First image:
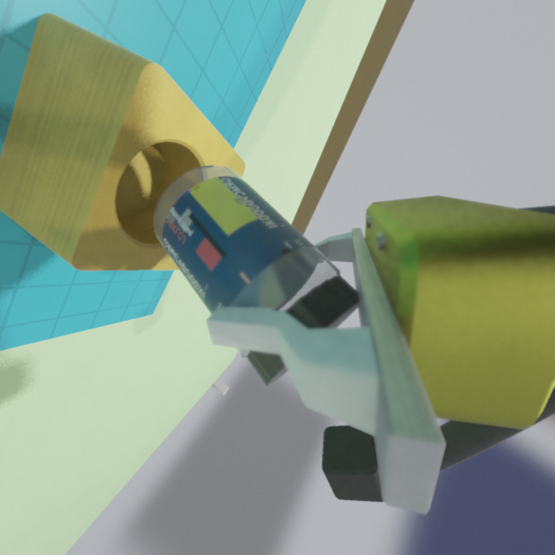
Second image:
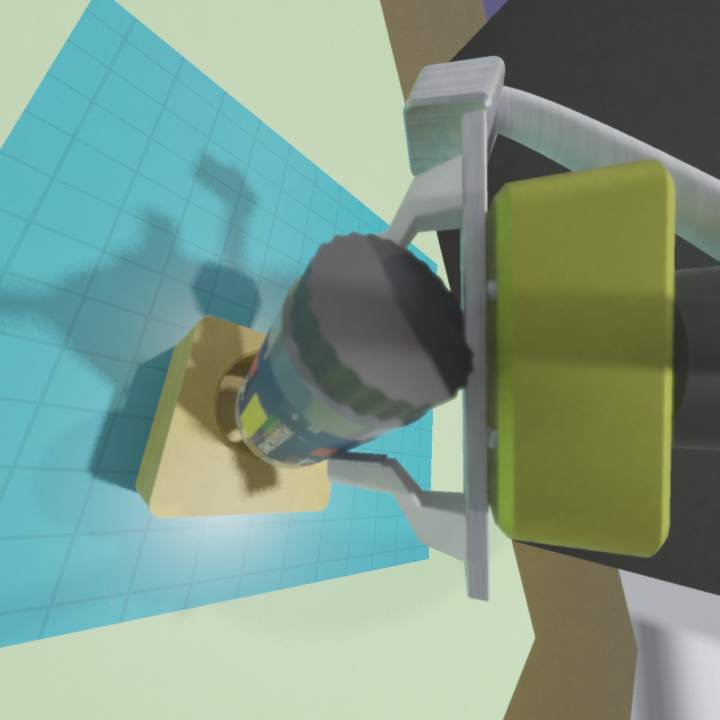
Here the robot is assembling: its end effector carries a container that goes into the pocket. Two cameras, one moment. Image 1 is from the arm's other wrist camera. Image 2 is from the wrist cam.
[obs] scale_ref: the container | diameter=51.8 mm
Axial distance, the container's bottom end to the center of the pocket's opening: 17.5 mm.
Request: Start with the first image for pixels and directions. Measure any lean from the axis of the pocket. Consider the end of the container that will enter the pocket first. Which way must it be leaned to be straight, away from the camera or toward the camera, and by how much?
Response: Toward the camera, 11.3°

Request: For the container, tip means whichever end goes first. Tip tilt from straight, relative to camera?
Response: 11.3° away from the camera.

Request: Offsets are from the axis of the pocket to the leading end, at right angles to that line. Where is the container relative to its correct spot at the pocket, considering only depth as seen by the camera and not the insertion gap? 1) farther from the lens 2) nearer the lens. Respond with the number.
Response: 1

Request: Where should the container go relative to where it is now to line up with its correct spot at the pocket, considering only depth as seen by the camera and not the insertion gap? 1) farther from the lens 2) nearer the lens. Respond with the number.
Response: 2

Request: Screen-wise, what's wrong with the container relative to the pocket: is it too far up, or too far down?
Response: It's too far up on the screen.

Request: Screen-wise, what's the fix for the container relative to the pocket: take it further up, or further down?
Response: Take it further down on the screen.

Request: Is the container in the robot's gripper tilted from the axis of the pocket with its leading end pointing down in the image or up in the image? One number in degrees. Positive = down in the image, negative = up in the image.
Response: -13.7

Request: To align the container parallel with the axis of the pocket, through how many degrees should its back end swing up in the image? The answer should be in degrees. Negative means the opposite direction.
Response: 13.7
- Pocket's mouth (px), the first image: (169, 200)
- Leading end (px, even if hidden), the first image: (204, 213)
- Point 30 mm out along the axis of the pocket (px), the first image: (215, 228)
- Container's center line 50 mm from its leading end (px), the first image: (263, 281)
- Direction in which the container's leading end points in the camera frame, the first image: [-0.63, -0.70, 0.34]
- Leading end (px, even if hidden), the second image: (293, 411)
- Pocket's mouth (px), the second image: (273, 402)
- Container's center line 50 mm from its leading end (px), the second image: (340, 368)
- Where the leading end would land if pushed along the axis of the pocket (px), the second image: (276, 413)
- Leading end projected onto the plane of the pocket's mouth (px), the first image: (178, 197)
